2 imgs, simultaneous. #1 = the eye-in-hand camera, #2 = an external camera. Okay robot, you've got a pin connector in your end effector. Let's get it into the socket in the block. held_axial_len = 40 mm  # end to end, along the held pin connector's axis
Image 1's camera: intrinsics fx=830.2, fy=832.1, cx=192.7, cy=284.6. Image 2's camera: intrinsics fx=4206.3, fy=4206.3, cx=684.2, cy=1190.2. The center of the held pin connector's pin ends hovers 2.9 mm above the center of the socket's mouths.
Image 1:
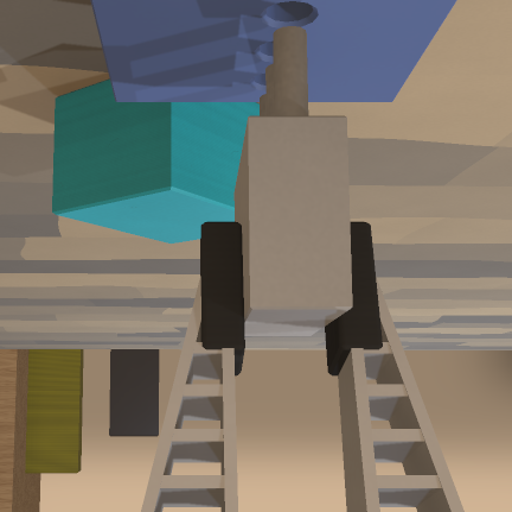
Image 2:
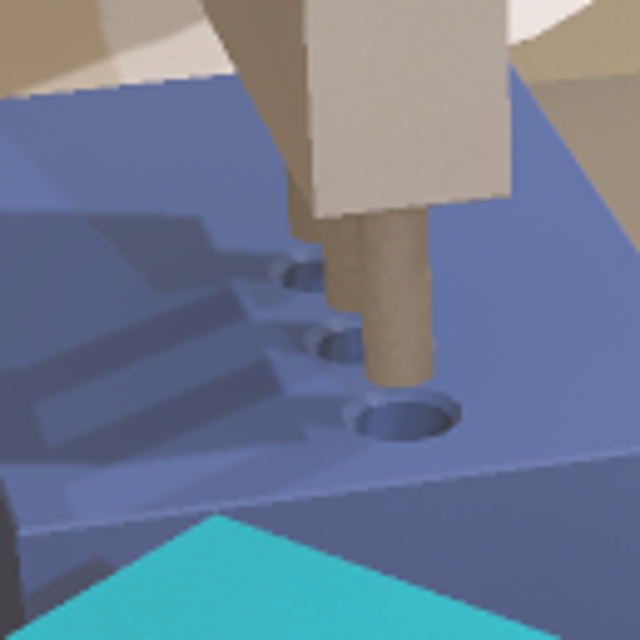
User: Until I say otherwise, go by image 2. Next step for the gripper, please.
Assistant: It's lined up and straight, so guide it straight in.
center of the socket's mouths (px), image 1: (280,51)
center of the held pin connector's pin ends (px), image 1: (280,68)
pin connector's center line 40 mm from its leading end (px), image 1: (285,324)
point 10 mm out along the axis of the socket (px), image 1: (281,112)
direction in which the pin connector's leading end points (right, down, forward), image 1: [0.00, -0.99, 0.16]
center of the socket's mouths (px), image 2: (362,339)
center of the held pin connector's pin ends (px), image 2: (359,299)
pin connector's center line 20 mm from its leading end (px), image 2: (346,22)
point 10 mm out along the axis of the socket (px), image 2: (356,205)
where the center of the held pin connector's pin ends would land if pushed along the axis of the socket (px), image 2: (361,337)
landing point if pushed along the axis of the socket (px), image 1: (280,50)
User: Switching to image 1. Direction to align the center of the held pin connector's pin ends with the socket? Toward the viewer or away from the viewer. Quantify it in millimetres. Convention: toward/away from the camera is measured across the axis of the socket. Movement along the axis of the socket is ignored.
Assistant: away, 0.3 mm
